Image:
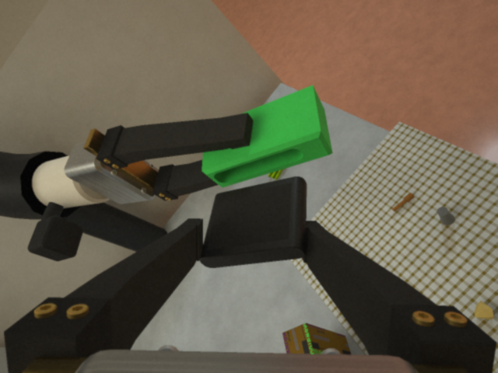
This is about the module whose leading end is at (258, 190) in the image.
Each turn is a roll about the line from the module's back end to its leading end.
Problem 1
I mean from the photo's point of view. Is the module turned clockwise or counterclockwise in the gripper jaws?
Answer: counterclockwise

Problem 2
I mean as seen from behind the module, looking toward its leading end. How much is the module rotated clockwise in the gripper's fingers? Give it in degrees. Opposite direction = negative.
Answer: -26
